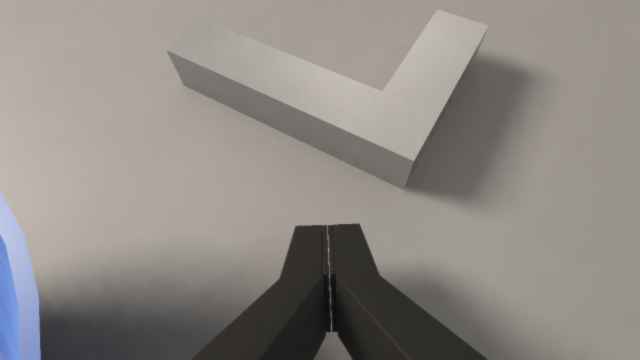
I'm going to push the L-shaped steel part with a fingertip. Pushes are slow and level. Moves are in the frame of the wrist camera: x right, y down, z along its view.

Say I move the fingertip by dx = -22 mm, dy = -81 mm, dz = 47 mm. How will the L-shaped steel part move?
It slides, and turns clockwise by about 30° (seen from above).

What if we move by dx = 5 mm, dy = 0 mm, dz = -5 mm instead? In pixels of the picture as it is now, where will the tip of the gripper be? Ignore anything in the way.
(346, 254)
